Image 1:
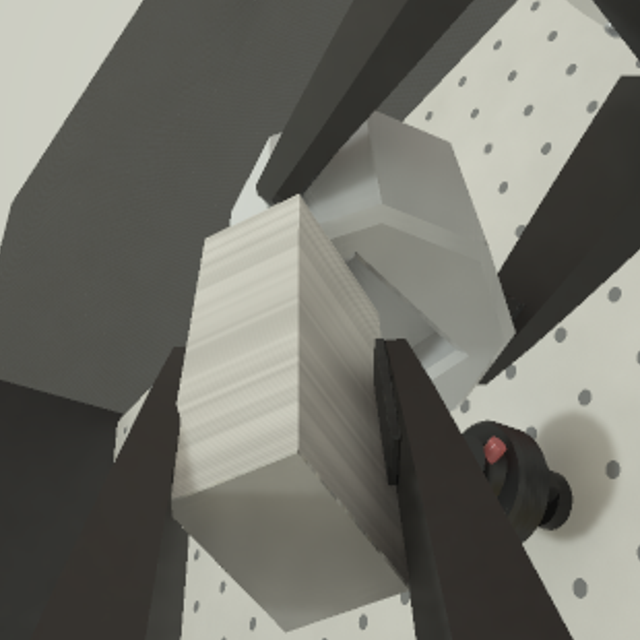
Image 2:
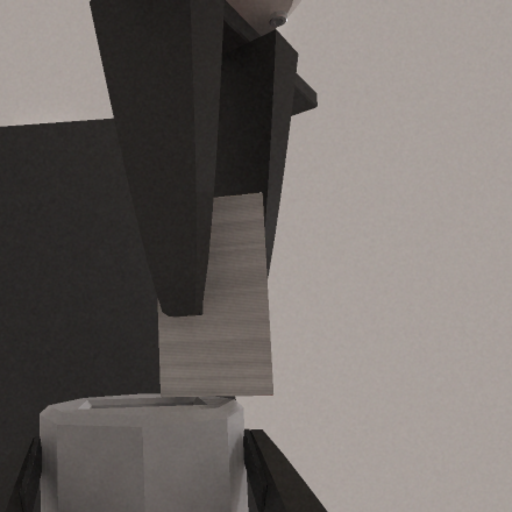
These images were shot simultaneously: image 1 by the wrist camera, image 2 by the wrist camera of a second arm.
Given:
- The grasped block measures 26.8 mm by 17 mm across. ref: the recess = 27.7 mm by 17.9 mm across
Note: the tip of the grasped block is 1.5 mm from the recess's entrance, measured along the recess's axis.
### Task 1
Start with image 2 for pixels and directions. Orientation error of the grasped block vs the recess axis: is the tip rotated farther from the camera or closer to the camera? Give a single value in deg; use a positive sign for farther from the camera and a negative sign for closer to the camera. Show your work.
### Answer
Tip at (218, 393)
30 mm back along its center line: (213, 278)
If it were straight, that would be at (213, 277)
The difference has a component of 0.4 px farther from the camera
At about 0.65 px/mm, that's 0.4 / 0.65 = 0.6 mm
Its back end leans asin(0.6 / 30) = 1° that way, so its tip points closer to the camera
Answer: -1
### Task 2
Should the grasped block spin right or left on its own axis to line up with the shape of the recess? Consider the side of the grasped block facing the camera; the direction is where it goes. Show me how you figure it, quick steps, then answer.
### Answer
Across its tip, its midline runs from (166, 394) to (272, 392)
Matched to the recess, that would run from (165, 395) to (270, 392)
So it's rolled about 13° left
Answer: right
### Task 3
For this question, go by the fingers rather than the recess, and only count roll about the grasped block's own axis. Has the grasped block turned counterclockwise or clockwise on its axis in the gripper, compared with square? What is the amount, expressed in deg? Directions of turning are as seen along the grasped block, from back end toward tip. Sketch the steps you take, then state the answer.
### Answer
Across its tip, its midline runs from (166, 394) to (272, 392)
Square in the fingers, that would run from (176, 392) to (266, 395)
So it's rolled about 29° counterclockwise
Answer: counterclockwise, 29°
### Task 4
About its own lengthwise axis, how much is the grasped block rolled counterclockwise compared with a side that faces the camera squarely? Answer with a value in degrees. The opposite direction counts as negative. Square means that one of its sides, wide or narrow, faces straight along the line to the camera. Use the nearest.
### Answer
-4
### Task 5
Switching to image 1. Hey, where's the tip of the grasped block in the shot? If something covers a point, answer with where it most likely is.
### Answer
(294, 275)
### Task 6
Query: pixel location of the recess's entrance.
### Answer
(367, 338)
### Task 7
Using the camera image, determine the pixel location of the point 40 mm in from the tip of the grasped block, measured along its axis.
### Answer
(291, 482)
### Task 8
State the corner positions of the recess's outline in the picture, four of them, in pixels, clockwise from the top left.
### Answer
(275, 320), (354, 261), (457, 355), (379, 406)
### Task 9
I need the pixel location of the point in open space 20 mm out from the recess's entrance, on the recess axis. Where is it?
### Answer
(379, 427)
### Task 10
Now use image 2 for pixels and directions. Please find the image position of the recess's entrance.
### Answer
(142, 402)
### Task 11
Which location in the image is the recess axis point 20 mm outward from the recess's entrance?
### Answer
(140, 324)
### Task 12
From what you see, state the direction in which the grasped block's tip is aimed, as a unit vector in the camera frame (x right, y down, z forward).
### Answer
[0.03, 0.99, -0.10]
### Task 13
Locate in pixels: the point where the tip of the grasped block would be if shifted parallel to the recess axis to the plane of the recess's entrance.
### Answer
(218, 399)
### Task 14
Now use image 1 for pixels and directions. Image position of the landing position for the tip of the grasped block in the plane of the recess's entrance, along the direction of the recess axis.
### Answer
(294, 270)
